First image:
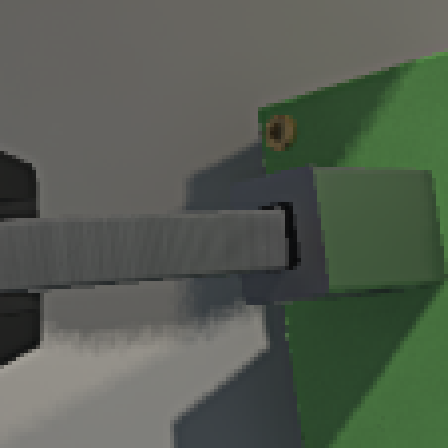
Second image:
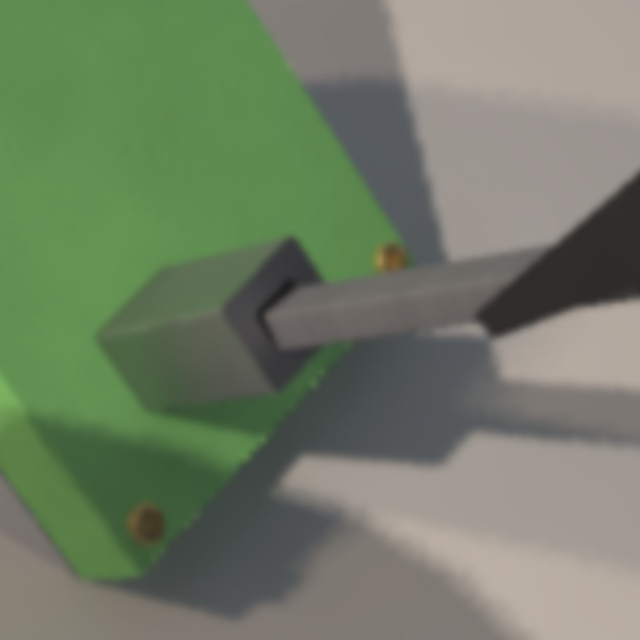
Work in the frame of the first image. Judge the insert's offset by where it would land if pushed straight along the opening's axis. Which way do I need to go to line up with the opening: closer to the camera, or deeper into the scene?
Closer to the camera.
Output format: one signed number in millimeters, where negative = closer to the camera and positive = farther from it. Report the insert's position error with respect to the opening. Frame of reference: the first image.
1
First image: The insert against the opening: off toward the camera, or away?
away
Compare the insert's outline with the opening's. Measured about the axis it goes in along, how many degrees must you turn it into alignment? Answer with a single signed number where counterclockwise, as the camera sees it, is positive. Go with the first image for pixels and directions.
+7.4 degrees
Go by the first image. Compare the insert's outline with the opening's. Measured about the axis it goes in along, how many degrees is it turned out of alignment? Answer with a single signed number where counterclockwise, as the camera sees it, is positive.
-7.4 degrees
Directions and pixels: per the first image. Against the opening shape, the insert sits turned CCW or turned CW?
CW
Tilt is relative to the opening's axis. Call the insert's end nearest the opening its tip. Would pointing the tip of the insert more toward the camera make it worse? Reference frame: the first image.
Yes
